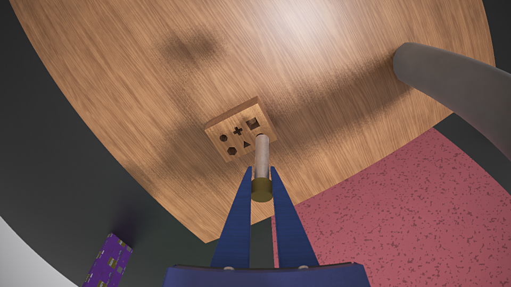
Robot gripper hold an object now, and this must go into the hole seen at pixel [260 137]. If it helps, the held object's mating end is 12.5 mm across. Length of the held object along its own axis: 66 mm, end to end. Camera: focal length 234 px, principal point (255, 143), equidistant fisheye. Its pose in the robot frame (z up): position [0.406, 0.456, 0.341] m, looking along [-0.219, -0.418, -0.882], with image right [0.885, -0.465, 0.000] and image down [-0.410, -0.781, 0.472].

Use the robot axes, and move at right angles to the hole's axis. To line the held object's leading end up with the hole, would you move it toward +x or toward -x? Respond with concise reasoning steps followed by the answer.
Move to the right ≈ -1.5 mm, along [0.91, -0.41, 0.00]
Move further from the camera ≈ 40.8 mm, along [-0.41, -0.91, 0.00]
x: -1.5 × 0.91 + 40.8 × -0.41 = -18.1 mm
Answer: -x
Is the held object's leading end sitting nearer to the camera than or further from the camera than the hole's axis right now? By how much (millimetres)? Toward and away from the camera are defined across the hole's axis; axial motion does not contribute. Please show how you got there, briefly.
Leading end at (262, 139), hole at (260, 137)
Gap along the axis ≈ 83.7 mm
Pushed straight in, it lands at (260, 109)
Its miss has a component of 28.2 px nearer to the camera
Scale that way ≈ 0.69 px/mm
Offset = 28.2 / 0.69 = 40.9 mm
Answer: Nearer, 40.9 mm
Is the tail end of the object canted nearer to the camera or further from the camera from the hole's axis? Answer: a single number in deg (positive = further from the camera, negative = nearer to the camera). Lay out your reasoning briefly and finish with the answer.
Leading end at (262, 139)
50 mm back along its center line: (261, 181)
If it were straight, that would be at (263, 168)
The difference has a component of 14.2 px further from the camera
At about 1.01 px/mm, that's 14.2 / 1.01 = 14.1 mm
Its tail end leans asin(14.1 / 50) = 16° that way, so its leading end points nearer to the camera
Answer: 16
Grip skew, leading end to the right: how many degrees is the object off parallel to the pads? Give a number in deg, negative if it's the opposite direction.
2
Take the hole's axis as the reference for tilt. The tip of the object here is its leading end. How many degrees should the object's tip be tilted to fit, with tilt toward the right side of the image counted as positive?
-3°
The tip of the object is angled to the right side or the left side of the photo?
It is angled to the right side.
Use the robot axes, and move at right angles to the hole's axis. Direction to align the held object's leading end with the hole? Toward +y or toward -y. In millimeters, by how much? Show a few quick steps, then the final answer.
Move to the right ≈ -1.5 mm, along [0.91, -0.41, 0.00]
Move further from the camera ≈ 40.8 mm, along [-0.41, -0.91, 0.00]
y: -1.5 × -0.41 + 40.8 × -0.91 = -36.5 mm
Answer: -y, 36.5 mm
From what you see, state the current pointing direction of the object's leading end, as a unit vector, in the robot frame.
[0.16, 0.24, -0.96]
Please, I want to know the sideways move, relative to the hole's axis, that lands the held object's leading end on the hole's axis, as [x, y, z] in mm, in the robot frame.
[-18.3, -36.6, 0.0]
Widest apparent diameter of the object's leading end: 13 px
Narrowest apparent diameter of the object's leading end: 9 px
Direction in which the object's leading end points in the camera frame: [0.03, -0.70, 0.71]
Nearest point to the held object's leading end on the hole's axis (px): (262, 173)
